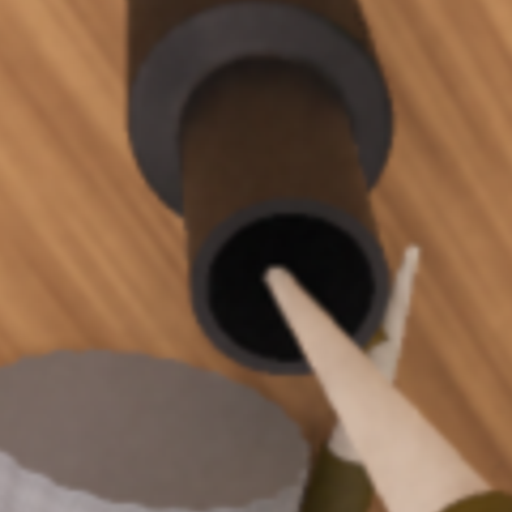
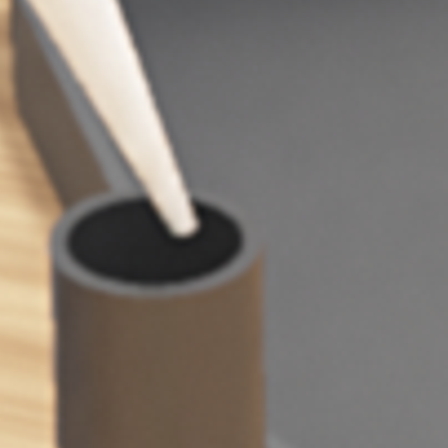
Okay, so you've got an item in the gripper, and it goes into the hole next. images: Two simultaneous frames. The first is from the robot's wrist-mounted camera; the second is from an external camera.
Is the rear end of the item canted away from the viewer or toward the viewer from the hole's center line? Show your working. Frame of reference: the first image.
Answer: Tip at (275, 275)
30 mm back along its center line: (423, 480)
If it were straight, that would be at (302, 439)
The difference has a component of 72.8 px away from the viewer
At about 11.26 px/mm, that's 72.8 / 11.26 = 6.5 mm
Its rear end leans asin(6.5 / 30) = 13° that way, so its tip points toward the viewer
Final answer: Away
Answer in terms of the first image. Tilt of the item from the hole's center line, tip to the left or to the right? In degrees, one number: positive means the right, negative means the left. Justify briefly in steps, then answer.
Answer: Tip at (275, 275)
30 mm back along its center line: (423, 480)
If it were straight, that would be at (302, 439)
The difference has a component of 114.3 px to the right
At about 13.3 px/mm, that's 114.3 / 13.3 = 8.6 mm
Its rear end leans asin(8.6 / 30) = 17° that way, so its tip points to the left
Final answer: -17
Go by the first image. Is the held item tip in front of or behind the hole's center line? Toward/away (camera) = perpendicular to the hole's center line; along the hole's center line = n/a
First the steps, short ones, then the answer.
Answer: The first image: tip at (275, 275), hole at (291, 288)
The second image: tip at (184, 226), hole at (154, 240)
Let g be the gap along the axis, d the offset away from the first image's camera, and s the offset to the right in the first image
s ≈ -1.1 mm
In the first image it looks -1.3 mm out along the axis: 0.42 g + 0.91 d + 0.01 s = -1.3
In the second image it looks 1.0 mm out along the axis: 0.86 g + 0.37 d - 0.35 s = 1.0
Solving: g = 1.7 mm, d = -2.2 mm
Final answer: In front
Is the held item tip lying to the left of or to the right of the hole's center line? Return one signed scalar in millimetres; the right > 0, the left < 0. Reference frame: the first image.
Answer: -1.1
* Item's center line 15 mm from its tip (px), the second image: (113, 81)
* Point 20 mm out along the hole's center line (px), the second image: (149, 25)
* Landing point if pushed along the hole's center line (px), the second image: (184, 245)
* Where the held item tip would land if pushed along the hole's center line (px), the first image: (274, 267)
